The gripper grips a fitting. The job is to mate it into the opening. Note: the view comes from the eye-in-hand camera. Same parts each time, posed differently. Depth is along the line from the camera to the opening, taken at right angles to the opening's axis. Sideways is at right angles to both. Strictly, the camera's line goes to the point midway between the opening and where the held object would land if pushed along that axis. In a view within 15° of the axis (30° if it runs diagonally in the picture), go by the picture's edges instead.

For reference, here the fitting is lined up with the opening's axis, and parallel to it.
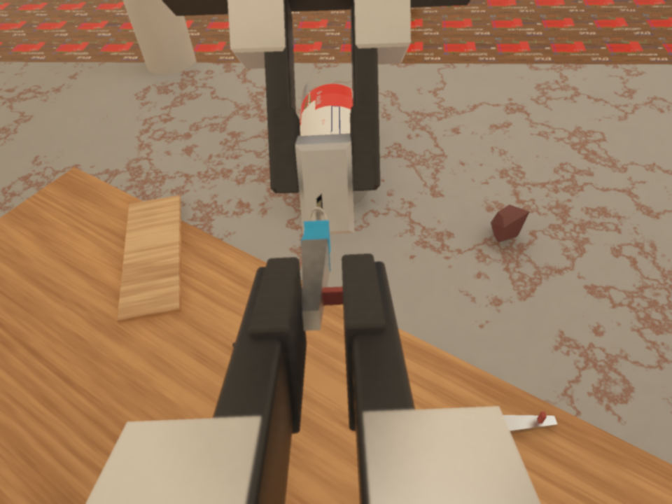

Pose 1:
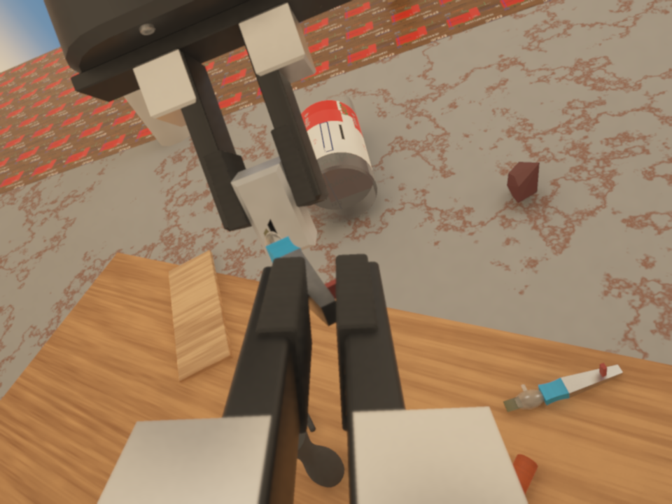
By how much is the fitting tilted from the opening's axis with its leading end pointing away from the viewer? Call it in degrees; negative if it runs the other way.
14
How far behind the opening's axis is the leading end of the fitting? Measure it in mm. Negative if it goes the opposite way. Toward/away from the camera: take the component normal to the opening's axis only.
-1
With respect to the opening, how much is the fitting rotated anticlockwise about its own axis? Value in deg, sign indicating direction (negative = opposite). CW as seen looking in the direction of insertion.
-3
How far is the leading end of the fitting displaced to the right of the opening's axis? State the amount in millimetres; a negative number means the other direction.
-1
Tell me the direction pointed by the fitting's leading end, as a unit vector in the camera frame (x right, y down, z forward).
[-0.33, -0.27, 0.90]

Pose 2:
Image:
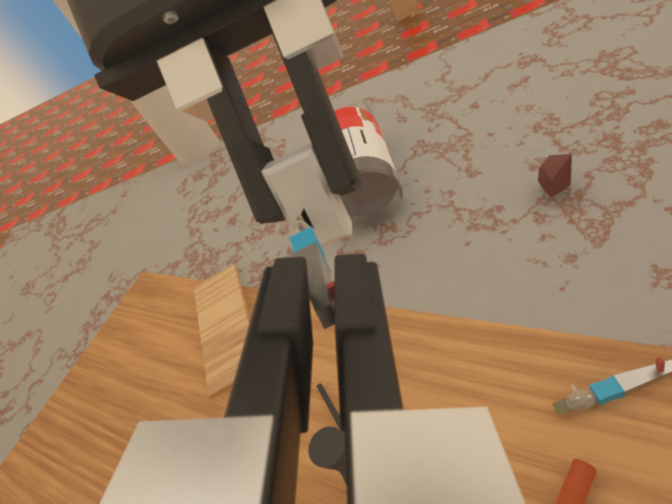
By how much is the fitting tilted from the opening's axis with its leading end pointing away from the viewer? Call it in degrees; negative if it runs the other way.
4
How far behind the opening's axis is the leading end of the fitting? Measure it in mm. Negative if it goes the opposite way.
2
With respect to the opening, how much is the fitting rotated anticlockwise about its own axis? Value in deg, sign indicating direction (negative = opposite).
-1
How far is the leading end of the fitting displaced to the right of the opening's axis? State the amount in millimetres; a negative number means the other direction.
-1
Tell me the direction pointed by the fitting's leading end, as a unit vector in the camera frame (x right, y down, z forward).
[-0.15, -0.35, 0.93]

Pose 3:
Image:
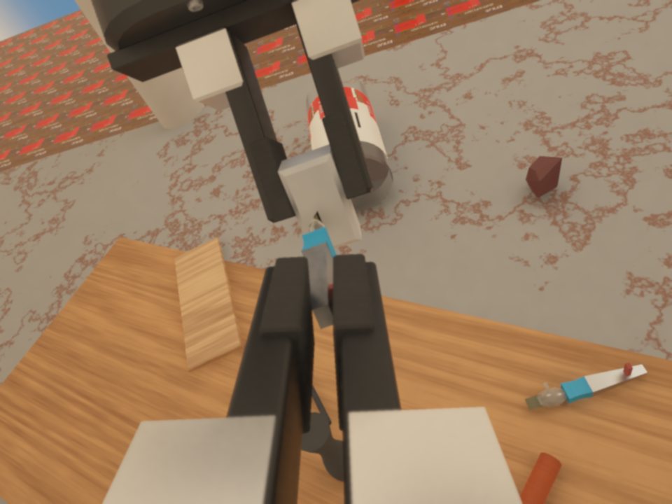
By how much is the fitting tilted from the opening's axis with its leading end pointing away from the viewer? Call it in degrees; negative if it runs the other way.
5
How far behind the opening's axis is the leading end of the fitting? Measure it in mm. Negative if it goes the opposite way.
0
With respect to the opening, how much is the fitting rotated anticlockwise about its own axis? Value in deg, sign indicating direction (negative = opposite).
0
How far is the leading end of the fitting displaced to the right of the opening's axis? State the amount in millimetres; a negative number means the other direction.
0
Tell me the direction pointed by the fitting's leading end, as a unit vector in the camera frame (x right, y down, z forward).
[-0.05, -0.35, 0.93]

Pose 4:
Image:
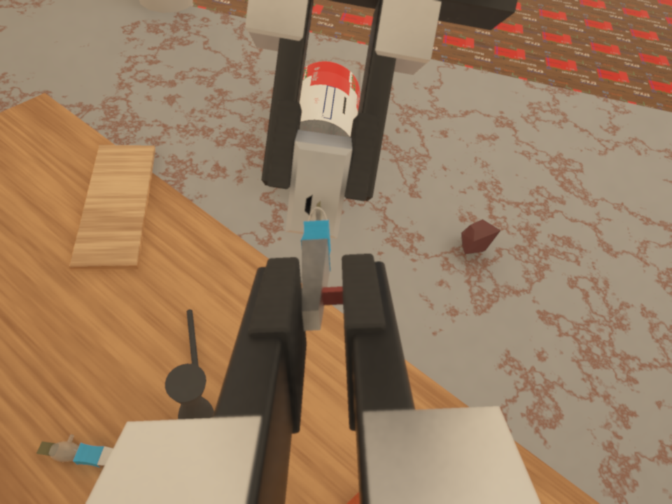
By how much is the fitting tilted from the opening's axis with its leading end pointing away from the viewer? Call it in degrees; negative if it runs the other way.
3
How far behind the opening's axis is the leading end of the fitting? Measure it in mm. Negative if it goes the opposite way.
1
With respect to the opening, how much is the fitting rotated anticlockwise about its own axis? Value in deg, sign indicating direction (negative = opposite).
12
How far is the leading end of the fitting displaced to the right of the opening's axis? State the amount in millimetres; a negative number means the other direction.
4
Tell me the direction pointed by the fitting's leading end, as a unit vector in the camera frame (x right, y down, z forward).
[-0.01, -0.43, 0.90]

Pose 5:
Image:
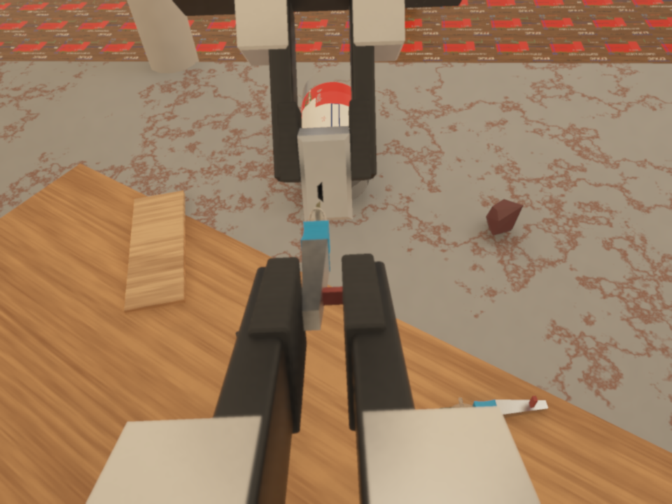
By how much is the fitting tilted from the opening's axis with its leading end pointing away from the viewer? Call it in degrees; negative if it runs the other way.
0
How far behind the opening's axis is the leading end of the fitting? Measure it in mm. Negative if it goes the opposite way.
0
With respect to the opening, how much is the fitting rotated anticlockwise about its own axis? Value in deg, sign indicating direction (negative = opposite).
0
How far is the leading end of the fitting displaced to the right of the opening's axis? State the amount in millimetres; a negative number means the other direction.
0
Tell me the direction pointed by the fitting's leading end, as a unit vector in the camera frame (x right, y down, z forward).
[-0.01, -0.43, 0.90]

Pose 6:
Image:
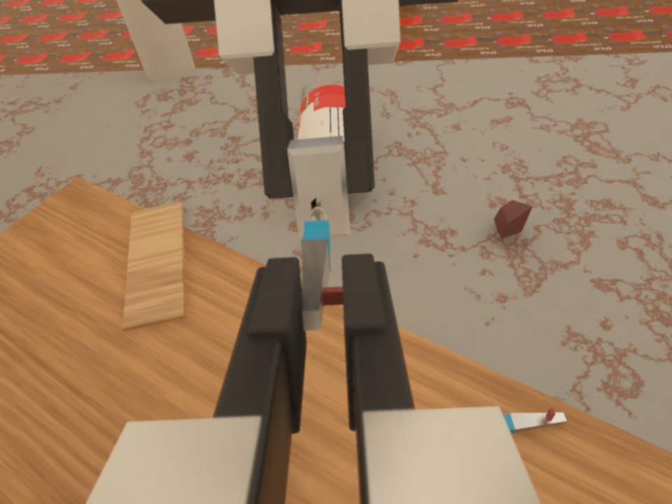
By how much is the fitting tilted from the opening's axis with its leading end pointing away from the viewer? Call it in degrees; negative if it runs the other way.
0
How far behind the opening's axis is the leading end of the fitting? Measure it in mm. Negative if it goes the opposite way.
-1
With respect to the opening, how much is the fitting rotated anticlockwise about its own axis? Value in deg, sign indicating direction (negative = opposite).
-2
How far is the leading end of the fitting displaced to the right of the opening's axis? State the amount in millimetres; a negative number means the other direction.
2
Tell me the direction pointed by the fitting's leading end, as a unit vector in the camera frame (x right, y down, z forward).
[-0.01, -0.43, 0.90]

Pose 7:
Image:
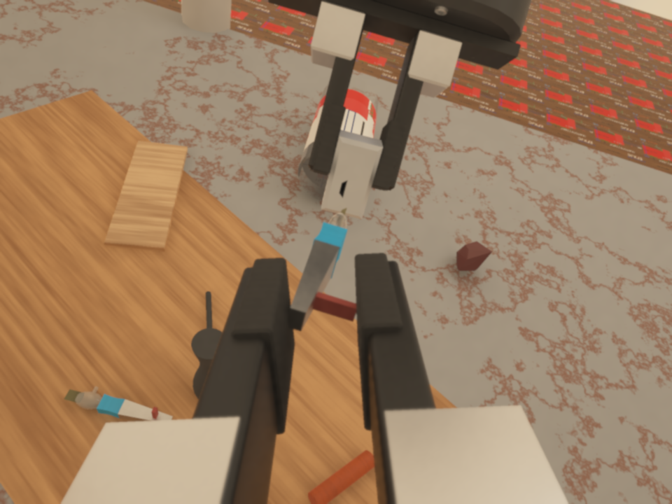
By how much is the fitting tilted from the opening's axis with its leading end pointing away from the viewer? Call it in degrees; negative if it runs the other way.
1
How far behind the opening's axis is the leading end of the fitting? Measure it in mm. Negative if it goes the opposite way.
-5
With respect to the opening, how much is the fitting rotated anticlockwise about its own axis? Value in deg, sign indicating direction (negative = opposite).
0
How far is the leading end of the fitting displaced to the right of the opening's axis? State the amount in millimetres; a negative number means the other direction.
1
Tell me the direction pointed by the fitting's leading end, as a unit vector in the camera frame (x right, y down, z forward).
[0.16, -0.40, 0.90]
